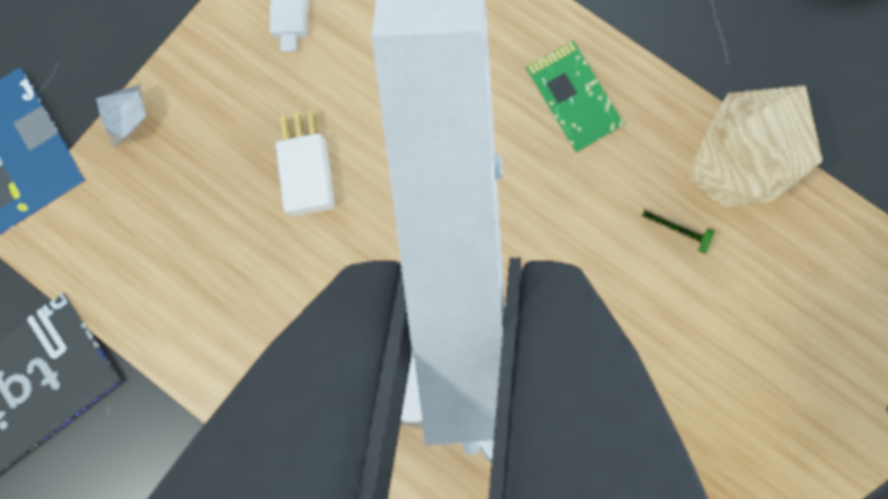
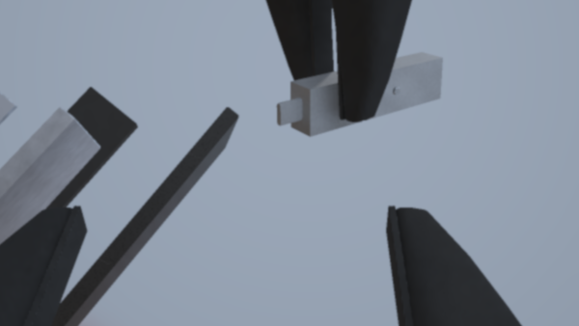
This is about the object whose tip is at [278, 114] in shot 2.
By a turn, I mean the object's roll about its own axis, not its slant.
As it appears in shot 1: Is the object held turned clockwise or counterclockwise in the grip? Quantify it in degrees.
5° counterclockwise
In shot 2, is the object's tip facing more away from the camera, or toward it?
Toward
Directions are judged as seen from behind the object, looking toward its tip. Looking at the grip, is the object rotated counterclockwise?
Yes
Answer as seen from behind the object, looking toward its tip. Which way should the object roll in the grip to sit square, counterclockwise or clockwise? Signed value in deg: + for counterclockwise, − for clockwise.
-5
